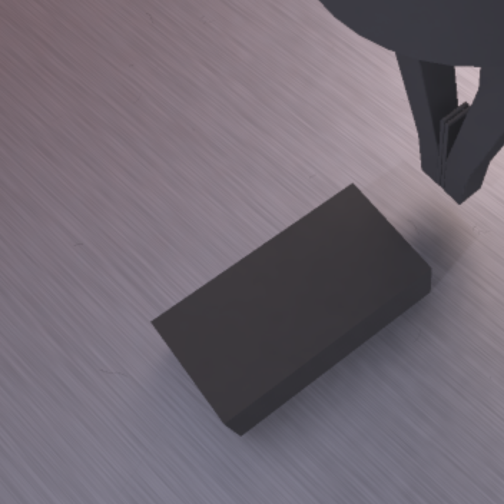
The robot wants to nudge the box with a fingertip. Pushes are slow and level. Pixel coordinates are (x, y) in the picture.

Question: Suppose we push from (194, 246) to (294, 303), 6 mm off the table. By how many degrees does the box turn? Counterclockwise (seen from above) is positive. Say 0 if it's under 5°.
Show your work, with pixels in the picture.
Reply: In the picture, it goes mostly right.
The center of mass is at (298, 306). Projected to the push's height, it's at (300, 310).
The push's line passes through the center of mass.
Pushing right, through the center of mass, slides it with almost no turn.
Answer: 0
